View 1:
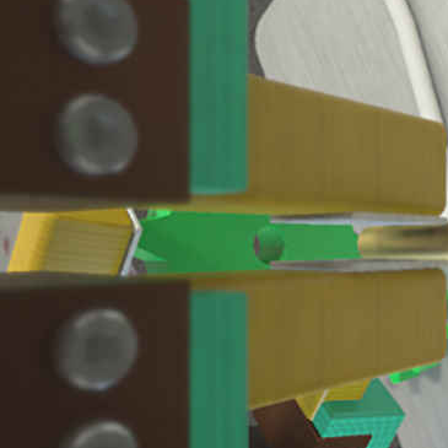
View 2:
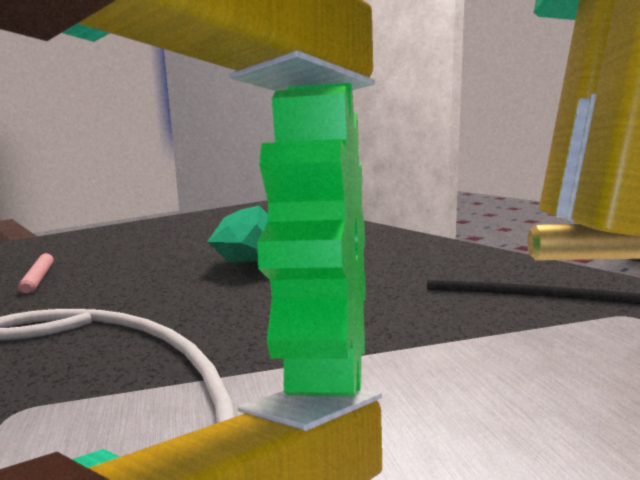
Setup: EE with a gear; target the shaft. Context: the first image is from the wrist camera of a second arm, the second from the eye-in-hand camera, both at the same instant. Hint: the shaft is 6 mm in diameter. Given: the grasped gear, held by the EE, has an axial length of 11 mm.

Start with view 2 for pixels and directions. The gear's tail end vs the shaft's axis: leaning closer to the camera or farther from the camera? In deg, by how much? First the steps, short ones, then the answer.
If it were straight, the gear would be seen about 94° from end-on
It's seen about 94° from end-on
Its tail end leans 94 - 94 = 0°
Answer: 0°
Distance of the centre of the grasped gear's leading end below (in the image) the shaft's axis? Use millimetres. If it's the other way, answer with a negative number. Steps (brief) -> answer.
Leading end at x=356, y=239, shaft at x=530, y=242
Gap along the axis ≈ 29.3 mm
Pushed straight on, it lands at x=529, y=235
Its miss has a component of 7.6 px up in the image
Scale that way ≈ 5.94 px/mm
Offset = 7.6 / 5.94 = 1.3 mm
Answer: -1.3
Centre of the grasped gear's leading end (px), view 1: x=270, y=245
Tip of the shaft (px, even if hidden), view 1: x=368, y=244
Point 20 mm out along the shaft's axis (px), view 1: x=301, y=246
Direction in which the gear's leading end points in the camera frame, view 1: [0.66, -0.02, -0.75]
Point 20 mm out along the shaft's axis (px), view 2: x=409, y=245
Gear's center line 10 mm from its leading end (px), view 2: x=300, y=240
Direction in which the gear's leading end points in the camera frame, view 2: [0.99, -0.03, -0.13]
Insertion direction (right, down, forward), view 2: [0.99, -0.02, -0.13]
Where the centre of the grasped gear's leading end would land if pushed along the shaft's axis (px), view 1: x=362, y=241
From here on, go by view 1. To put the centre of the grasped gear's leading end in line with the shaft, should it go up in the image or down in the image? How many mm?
Down, 0.5 mm
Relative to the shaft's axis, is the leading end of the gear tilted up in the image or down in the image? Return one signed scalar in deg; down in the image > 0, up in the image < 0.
0
